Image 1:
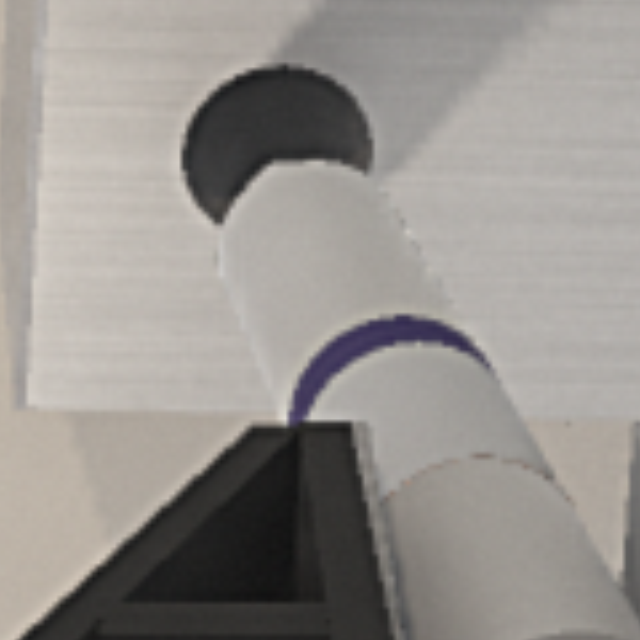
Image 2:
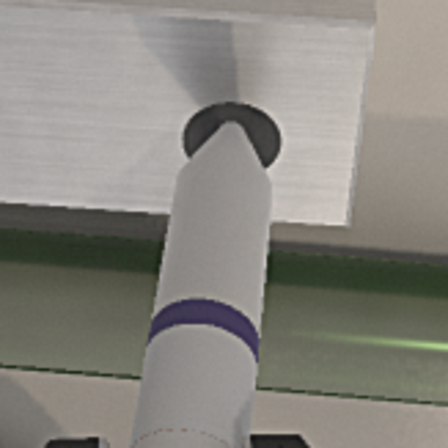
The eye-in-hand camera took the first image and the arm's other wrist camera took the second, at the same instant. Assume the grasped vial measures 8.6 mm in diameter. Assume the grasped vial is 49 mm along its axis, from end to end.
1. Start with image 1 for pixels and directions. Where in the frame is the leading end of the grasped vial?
(276, 184)
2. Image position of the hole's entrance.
(277, 154)
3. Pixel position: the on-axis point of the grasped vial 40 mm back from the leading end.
(492, 607)
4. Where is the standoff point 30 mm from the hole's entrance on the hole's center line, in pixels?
(369, 455)
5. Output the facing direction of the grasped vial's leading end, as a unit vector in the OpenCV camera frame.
[-0.14, -0.34, 0.93]
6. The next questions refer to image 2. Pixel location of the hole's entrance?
(231, 141)
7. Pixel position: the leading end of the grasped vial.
(231, 130)
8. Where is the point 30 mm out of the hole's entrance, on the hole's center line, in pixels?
(225, 401)
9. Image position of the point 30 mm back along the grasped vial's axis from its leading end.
(196, 393)
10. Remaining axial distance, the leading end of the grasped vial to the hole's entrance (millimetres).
0.2 mm
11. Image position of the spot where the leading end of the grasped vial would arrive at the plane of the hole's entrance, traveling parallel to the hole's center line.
(232, 129)
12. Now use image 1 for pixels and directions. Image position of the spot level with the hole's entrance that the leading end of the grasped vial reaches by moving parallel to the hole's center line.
(276, 182)
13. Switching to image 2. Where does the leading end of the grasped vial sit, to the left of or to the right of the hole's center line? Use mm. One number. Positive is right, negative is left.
0.0
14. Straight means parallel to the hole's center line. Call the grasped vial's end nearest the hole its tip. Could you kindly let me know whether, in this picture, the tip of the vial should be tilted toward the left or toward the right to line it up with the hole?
The tip should be tilted toward the left.
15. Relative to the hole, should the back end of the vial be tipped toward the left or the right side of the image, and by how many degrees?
Toward the right side, 4 degrees
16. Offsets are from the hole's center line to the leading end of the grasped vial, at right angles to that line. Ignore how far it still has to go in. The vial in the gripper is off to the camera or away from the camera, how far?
To the camera, 1.4 mm.
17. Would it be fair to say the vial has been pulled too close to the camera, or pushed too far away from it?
pulled
